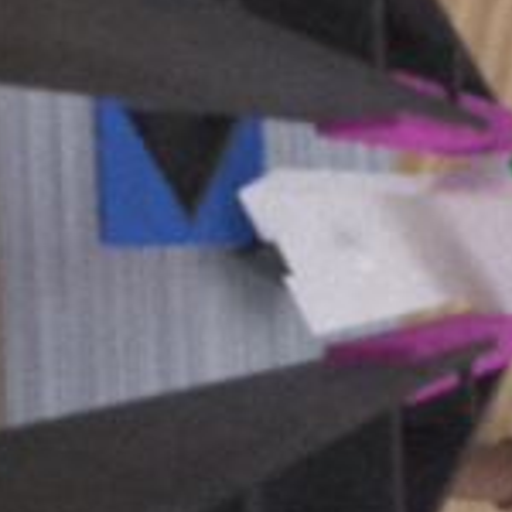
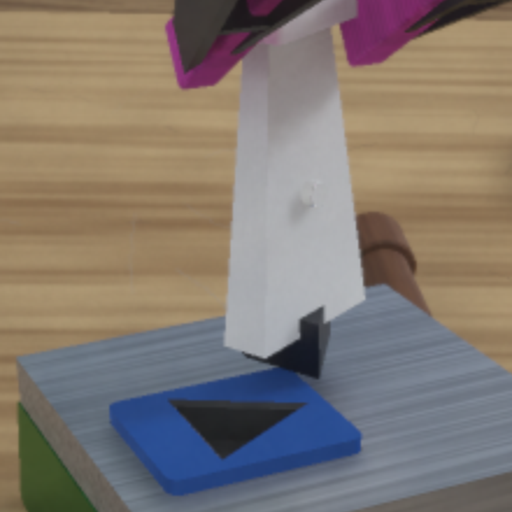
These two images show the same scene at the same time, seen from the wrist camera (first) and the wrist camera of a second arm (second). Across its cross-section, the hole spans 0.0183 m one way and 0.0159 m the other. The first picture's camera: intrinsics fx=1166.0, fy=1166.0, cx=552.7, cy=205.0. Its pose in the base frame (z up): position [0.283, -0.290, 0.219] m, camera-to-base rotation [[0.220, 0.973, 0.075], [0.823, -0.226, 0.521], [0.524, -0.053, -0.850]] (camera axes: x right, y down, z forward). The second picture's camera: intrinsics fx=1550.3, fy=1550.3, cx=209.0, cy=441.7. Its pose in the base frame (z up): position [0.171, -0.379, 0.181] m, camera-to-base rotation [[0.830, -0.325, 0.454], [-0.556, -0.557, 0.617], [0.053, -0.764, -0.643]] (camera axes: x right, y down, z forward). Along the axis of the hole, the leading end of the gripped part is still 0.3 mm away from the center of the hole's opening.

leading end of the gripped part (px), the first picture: (274, 254)
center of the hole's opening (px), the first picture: (187, 146)
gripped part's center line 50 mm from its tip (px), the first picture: (481, 235)
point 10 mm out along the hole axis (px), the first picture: (220, 140)
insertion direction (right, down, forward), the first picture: [-0.70, 0.06, 0.71]
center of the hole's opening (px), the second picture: (232, 419)
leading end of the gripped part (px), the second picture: (297, 358)
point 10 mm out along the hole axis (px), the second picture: (230, 356)
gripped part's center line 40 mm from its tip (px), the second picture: (289, 103)
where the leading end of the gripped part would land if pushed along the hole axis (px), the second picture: (297, 360)
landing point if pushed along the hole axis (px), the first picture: (273, 254)
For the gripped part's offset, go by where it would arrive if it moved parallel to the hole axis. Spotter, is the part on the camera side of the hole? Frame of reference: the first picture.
No
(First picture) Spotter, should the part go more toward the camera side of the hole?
Yes
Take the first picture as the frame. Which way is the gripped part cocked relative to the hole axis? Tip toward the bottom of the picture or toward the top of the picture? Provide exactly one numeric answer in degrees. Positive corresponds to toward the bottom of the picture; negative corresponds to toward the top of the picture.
1.2
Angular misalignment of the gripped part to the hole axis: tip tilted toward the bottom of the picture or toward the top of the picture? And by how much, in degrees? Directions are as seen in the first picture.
down, 1.2°
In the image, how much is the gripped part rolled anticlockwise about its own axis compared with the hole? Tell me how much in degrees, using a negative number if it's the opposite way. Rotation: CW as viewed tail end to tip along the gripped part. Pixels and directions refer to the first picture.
27.6
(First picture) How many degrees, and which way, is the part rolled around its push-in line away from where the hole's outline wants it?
27.6° counterclockwise.
